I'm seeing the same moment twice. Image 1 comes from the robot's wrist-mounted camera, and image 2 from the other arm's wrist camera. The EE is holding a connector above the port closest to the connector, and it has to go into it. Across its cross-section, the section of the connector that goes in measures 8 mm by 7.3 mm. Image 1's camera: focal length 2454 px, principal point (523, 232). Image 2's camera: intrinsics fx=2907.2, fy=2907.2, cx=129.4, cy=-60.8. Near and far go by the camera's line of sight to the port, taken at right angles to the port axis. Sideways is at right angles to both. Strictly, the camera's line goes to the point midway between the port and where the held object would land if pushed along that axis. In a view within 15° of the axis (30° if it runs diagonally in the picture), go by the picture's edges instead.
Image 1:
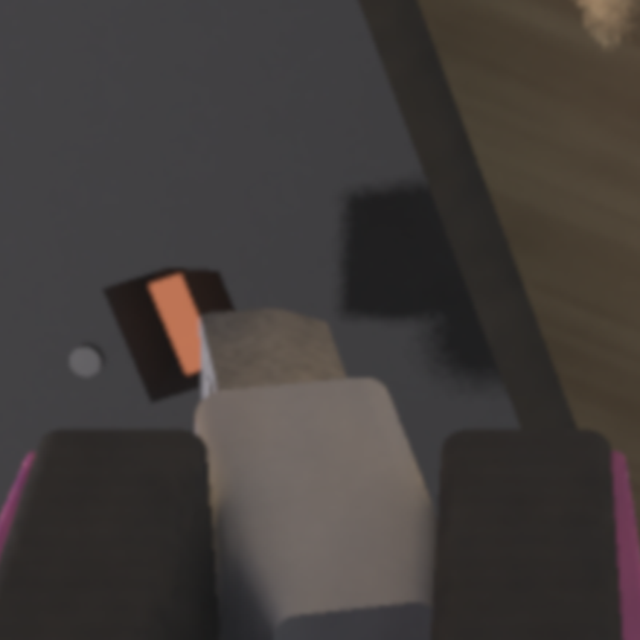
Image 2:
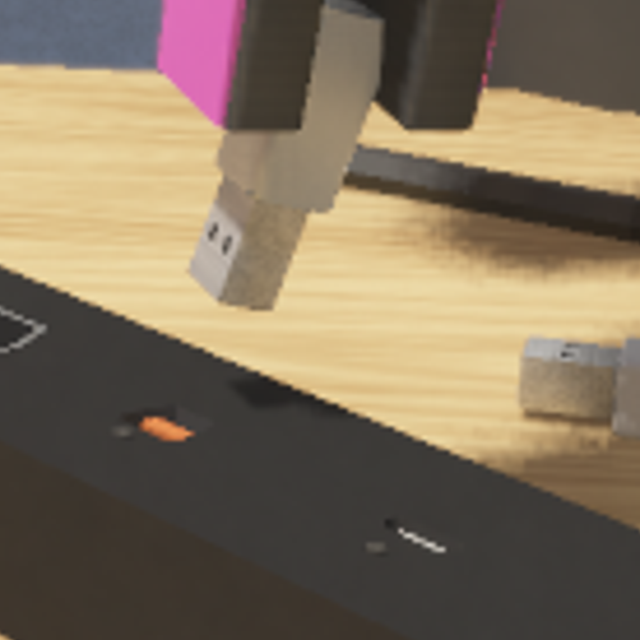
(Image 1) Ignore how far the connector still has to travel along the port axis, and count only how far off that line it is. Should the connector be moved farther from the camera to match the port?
Yes
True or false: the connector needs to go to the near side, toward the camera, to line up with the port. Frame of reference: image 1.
False
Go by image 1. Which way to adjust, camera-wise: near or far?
Far.
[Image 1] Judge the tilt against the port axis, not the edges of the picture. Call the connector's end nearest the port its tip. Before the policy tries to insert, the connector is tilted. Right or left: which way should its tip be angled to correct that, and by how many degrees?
Right, 17 degrees
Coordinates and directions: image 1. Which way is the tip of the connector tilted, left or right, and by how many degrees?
Left, 17 degrees
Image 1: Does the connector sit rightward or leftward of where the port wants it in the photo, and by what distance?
Rightward, 6 mm
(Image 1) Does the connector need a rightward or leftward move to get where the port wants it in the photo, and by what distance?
Leftward, 6 mm
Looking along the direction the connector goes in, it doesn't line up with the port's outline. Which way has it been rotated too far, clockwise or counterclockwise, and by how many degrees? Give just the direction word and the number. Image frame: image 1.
clockwise 20
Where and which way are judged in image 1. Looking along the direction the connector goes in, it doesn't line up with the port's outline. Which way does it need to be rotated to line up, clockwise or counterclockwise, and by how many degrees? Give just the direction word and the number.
counterclockwise 20
